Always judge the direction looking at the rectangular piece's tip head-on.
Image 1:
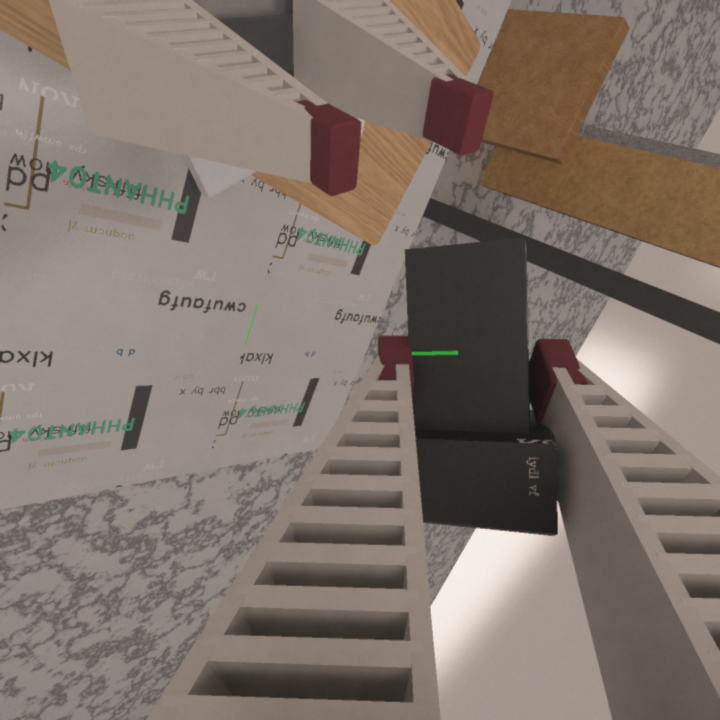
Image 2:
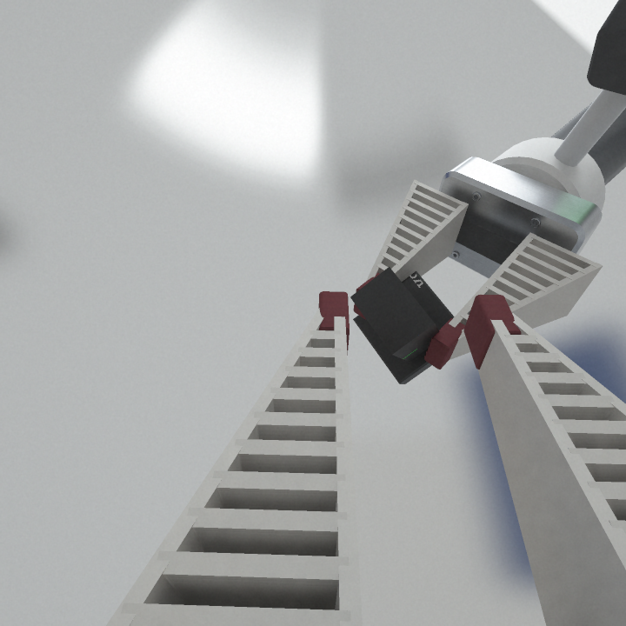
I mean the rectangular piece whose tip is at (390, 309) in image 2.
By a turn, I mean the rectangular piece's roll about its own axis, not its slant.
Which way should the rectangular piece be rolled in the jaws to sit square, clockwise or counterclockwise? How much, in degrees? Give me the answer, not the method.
Counterclockwise, 19 degrees
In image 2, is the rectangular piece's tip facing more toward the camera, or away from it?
Toward
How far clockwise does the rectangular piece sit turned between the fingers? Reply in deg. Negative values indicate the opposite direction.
19
